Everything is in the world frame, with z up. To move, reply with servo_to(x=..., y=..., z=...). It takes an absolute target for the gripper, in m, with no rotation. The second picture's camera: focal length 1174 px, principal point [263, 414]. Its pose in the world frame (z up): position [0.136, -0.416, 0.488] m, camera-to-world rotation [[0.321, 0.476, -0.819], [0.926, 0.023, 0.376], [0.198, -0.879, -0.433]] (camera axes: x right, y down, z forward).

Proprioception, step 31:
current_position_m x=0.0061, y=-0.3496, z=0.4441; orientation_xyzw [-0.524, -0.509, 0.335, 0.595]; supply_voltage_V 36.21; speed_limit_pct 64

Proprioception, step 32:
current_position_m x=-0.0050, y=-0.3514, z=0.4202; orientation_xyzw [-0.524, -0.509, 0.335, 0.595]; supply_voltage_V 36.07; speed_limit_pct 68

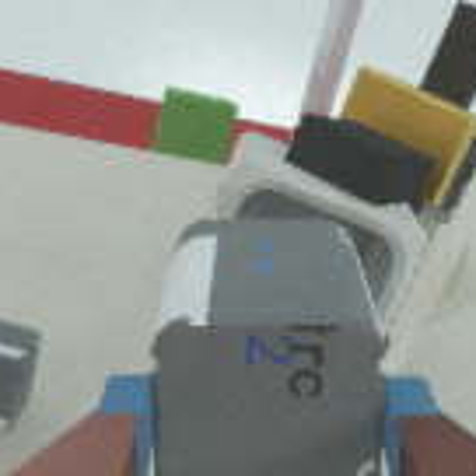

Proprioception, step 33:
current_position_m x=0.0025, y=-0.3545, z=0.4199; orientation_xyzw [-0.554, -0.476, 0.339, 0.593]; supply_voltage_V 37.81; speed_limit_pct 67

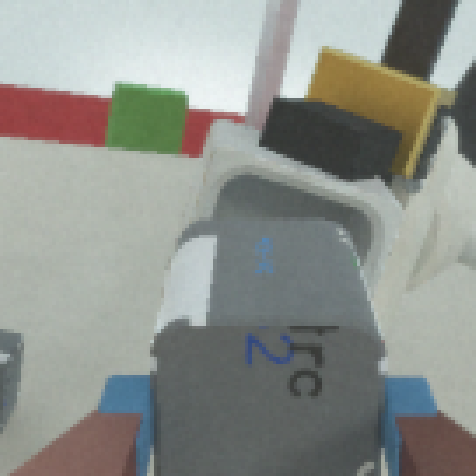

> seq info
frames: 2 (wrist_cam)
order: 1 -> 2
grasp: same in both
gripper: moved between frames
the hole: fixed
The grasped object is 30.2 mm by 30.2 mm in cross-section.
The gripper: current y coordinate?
-0.3545 m
